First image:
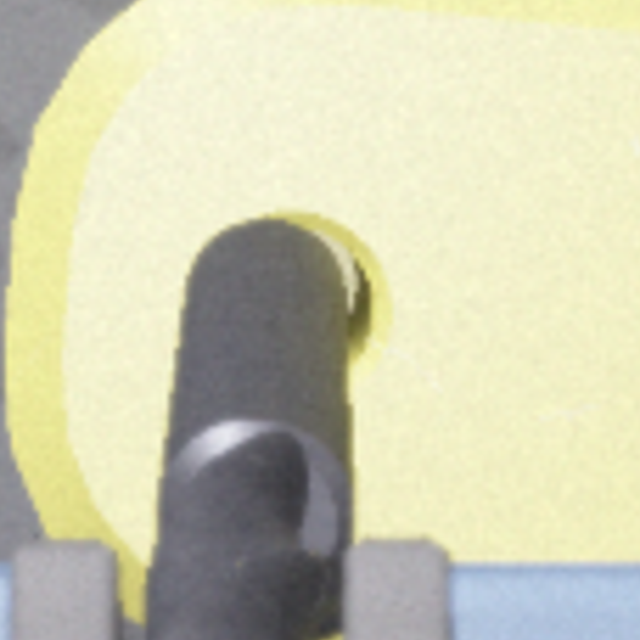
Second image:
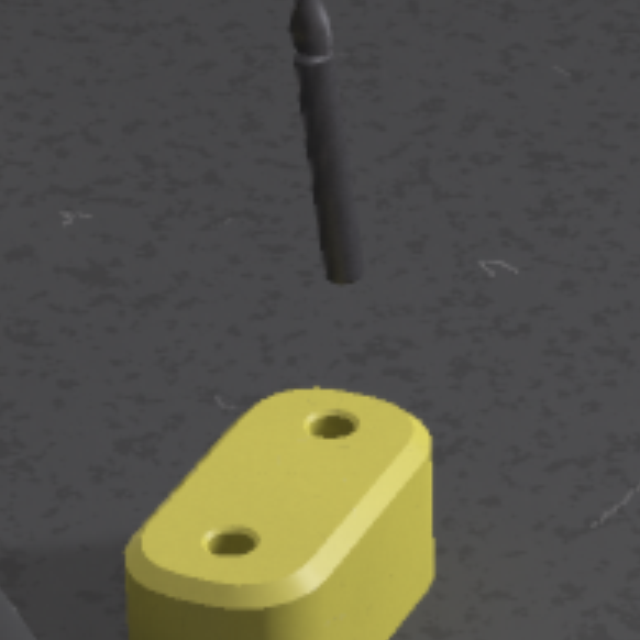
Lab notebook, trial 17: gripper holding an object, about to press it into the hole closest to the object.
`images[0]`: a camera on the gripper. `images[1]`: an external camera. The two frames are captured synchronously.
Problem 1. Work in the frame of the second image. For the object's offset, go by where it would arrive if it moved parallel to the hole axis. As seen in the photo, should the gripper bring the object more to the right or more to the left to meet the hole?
It should bring it more to the left.

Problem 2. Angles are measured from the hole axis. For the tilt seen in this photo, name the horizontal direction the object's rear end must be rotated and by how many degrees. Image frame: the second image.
Right, 6°

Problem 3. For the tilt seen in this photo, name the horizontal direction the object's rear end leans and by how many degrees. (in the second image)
Left, 6°

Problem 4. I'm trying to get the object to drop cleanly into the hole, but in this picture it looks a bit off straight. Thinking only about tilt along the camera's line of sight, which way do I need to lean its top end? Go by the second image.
Toward the camera
